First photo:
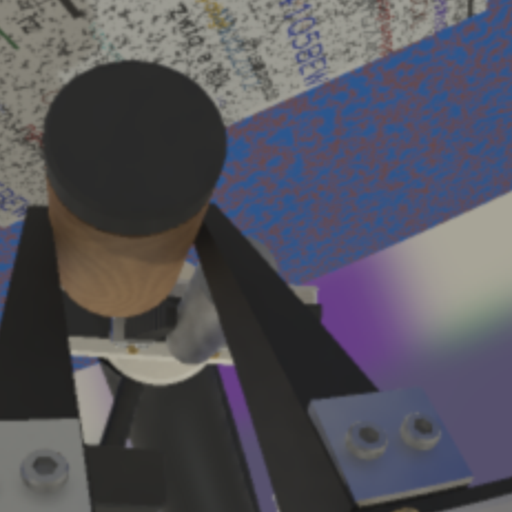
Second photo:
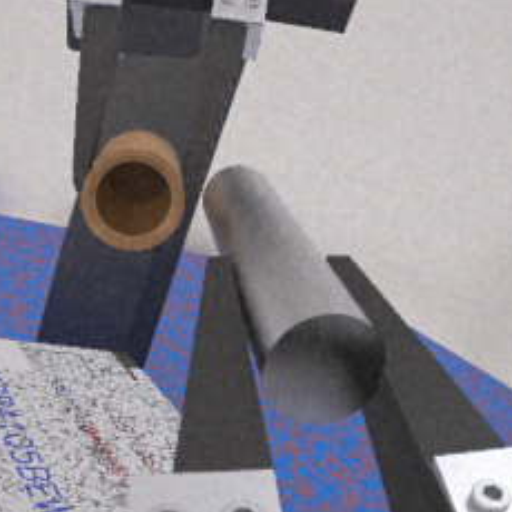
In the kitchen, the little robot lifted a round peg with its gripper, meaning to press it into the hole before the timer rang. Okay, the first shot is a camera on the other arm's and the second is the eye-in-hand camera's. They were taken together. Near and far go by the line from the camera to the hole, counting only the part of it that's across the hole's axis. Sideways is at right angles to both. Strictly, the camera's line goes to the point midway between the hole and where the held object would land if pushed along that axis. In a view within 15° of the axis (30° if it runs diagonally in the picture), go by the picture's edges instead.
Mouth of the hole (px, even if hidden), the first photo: (117, 255)
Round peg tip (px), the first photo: (238, 273)
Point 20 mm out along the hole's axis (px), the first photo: (113, 283)
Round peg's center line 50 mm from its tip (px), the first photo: (208, 316)
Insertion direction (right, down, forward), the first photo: [0.01, -0.41, -0.91]
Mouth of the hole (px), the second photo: (132, 200)
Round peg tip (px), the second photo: (237, 199)
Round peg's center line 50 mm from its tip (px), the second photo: (273, 269)
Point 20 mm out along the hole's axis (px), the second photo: (130, 217)
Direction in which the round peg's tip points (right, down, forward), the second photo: [-0.13, -0.36, 0.92]
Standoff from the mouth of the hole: 5 mm
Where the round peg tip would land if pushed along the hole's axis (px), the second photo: (235, 196)
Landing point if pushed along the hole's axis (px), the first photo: (242, 266)
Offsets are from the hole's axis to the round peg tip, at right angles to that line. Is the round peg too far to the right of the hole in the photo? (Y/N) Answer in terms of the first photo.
Y
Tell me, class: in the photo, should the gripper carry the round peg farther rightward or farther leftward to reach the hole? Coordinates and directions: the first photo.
It should carry it farther leftward.
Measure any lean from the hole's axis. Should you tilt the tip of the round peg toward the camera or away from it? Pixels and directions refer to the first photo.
away
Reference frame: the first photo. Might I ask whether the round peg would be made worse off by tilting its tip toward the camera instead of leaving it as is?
Yes
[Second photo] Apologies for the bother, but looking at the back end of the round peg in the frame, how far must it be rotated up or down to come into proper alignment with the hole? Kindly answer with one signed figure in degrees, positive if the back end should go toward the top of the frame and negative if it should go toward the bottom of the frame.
+4°
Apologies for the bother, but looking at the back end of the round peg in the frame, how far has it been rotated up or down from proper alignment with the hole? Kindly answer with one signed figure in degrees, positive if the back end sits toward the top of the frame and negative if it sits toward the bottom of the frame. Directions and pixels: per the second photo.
-4°
